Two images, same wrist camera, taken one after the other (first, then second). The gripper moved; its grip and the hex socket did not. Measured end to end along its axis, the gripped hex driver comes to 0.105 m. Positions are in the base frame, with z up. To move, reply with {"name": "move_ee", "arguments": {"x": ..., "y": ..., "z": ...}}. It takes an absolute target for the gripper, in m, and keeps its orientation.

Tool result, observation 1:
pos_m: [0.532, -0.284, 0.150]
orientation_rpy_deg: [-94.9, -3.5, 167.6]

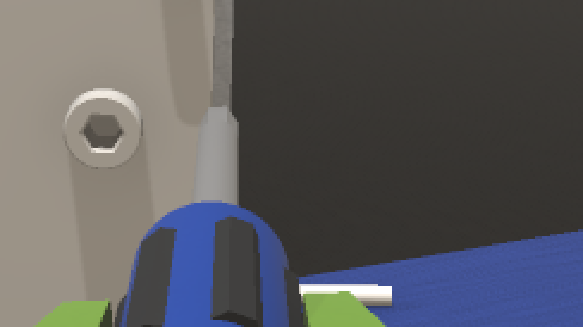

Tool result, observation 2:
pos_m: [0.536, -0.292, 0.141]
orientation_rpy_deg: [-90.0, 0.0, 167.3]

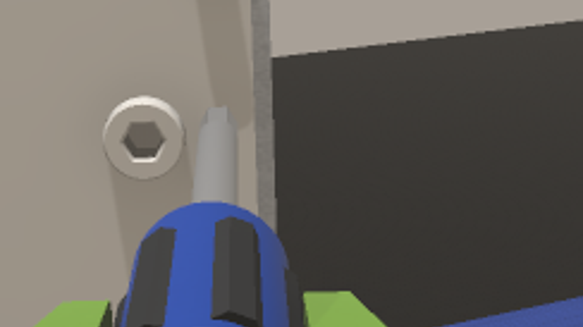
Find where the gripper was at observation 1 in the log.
[0.532, -0.284, 0.150]
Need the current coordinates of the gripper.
[0.536, -0.292, 0.141]
